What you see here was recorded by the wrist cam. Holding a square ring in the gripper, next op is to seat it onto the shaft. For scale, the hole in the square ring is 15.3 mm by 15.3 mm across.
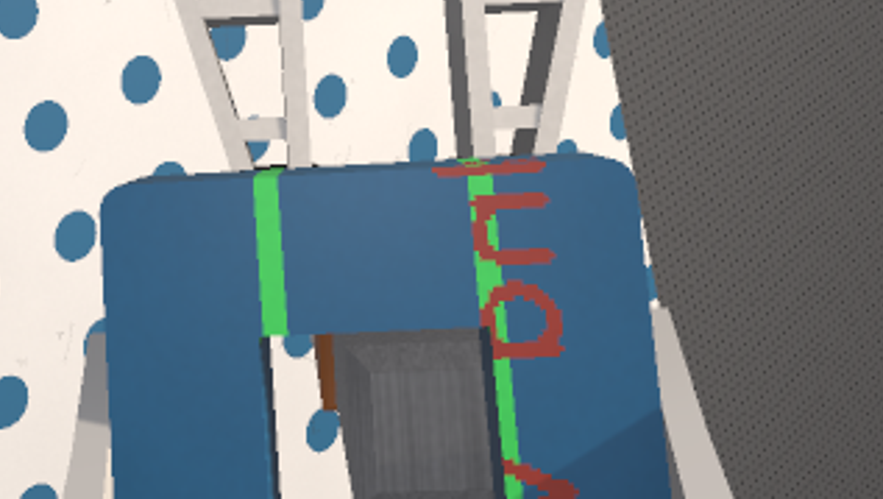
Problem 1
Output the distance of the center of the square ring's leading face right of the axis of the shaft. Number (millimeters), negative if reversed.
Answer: -3.3

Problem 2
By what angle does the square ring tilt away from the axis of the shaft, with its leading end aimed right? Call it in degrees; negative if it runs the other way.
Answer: 2.0

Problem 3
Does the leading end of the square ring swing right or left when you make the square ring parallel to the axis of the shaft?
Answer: Left

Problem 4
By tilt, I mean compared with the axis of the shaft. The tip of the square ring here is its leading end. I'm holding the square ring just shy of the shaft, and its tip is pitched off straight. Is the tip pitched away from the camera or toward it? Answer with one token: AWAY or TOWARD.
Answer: AWAY

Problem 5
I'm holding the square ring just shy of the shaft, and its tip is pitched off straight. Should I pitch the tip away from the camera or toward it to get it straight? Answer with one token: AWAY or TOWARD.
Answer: TOWARD

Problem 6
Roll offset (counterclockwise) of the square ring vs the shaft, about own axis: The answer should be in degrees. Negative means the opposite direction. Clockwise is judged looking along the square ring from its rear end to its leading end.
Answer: 1.1

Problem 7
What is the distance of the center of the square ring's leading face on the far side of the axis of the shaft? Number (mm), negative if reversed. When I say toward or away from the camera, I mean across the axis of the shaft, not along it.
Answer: -3.4

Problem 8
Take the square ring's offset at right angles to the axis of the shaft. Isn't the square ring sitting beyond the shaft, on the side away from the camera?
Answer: No
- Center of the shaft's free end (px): (431, 430)
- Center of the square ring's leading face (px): (380, 416)
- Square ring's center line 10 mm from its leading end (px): (382, 447)
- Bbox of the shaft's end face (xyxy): [370, 369, 493, 492]
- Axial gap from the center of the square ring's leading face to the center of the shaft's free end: 4.5 mm
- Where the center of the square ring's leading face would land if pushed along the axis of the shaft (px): (375, 400)
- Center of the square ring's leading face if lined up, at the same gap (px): (438, 448)
